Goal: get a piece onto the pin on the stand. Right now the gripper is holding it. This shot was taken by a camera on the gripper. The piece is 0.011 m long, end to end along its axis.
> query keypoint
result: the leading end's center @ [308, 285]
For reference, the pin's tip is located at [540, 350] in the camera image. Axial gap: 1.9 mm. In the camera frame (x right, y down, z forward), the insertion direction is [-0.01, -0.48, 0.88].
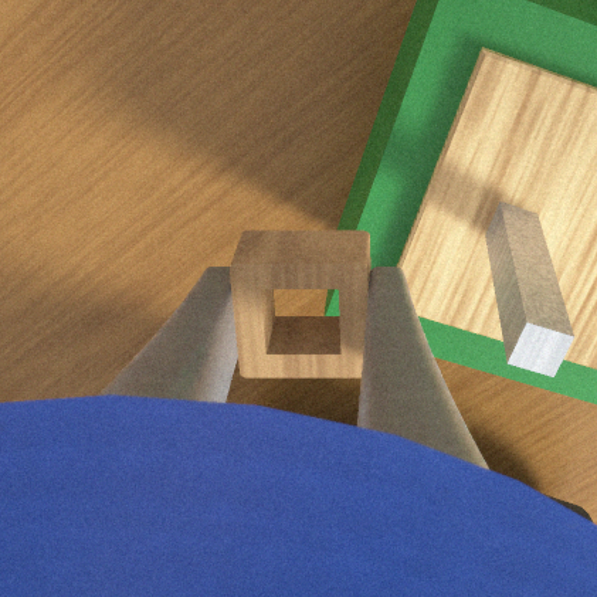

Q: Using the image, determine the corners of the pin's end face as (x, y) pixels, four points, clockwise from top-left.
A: [527, 322], [574, 337], [553, 377], [507, 363]

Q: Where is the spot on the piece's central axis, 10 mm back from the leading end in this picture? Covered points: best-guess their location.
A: [302, 319]

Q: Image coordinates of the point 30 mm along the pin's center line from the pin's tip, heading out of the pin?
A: [569, 473]

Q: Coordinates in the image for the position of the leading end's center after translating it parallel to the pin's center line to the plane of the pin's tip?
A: [309, 279]

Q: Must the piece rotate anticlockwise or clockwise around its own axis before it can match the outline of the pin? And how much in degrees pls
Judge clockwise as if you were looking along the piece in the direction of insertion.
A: 19 degrees clockwise

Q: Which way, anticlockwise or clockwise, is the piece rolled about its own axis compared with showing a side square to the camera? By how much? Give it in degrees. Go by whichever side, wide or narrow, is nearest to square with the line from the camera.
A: 12 degrees anticlockwise

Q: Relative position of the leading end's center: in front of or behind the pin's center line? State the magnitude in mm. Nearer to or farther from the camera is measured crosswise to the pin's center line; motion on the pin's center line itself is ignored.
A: 15 mm in front

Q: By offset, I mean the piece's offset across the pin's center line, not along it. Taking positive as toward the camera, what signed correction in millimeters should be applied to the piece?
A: -15 mm
